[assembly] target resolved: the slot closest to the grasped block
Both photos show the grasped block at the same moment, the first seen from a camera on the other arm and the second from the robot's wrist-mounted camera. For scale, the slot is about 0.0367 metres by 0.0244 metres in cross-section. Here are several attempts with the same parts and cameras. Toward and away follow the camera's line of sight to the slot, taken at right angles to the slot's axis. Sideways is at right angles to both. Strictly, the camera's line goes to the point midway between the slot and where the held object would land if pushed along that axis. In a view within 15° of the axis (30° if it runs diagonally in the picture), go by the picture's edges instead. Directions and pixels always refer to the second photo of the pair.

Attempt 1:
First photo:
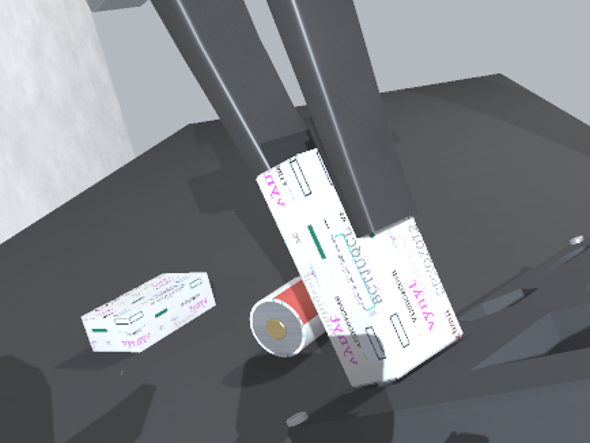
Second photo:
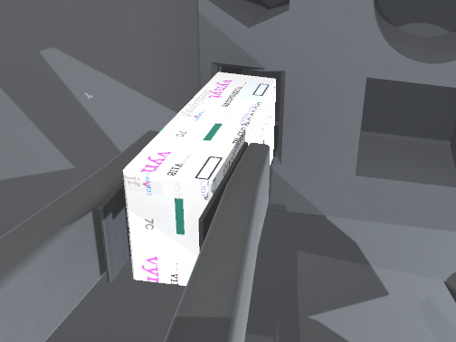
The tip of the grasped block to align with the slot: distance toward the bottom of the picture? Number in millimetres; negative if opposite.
0.0
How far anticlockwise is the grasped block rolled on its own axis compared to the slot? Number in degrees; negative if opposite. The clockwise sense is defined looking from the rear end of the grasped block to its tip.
0.0
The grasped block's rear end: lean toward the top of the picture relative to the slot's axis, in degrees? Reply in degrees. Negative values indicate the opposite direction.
0.0

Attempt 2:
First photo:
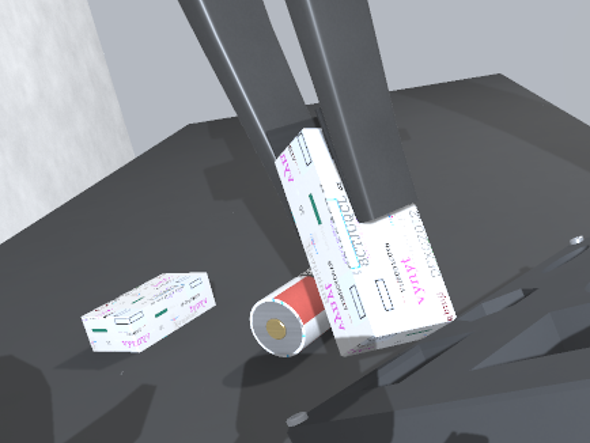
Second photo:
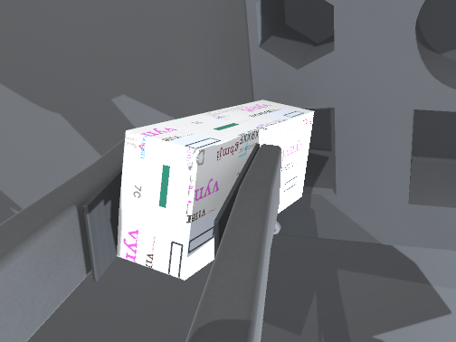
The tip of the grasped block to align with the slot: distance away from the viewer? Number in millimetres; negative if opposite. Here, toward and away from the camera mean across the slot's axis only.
+2.1
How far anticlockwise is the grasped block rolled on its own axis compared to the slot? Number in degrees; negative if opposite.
-5.6
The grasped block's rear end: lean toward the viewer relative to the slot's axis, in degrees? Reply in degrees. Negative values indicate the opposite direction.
+9.1
